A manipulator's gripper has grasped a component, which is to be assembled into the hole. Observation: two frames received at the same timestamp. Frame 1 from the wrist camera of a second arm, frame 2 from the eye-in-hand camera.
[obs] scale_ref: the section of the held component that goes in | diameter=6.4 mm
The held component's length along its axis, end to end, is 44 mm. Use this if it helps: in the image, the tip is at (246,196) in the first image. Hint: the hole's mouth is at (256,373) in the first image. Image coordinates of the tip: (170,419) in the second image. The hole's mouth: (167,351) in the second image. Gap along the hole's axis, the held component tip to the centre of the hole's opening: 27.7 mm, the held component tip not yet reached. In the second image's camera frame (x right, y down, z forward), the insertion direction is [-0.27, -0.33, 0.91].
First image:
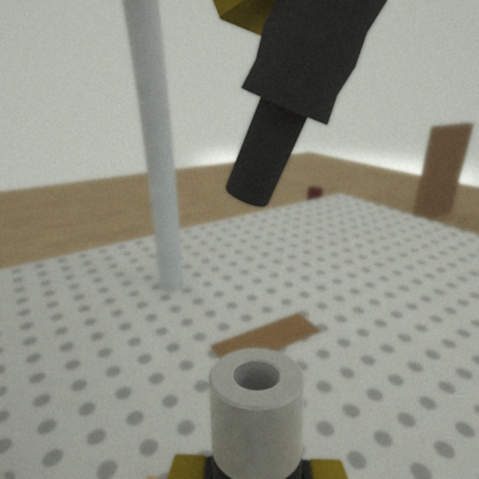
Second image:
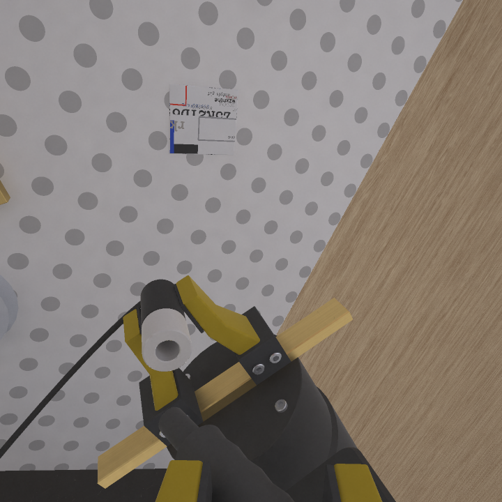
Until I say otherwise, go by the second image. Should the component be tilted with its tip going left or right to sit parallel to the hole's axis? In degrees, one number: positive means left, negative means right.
-24.0

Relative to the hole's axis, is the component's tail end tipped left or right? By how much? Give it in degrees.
24.0 deg right

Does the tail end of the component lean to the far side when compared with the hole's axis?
no

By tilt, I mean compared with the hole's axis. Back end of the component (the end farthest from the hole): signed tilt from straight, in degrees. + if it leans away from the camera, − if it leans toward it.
-3.6°

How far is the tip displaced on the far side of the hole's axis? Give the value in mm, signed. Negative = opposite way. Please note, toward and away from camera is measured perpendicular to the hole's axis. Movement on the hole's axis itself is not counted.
-0.1
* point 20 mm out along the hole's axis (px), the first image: (256,251)
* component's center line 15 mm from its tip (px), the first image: (292,86)
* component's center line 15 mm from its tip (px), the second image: (205,458)
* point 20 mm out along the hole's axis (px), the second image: (173,396)
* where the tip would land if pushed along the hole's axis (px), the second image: (162,352)
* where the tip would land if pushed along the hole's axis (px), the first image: (248,370)
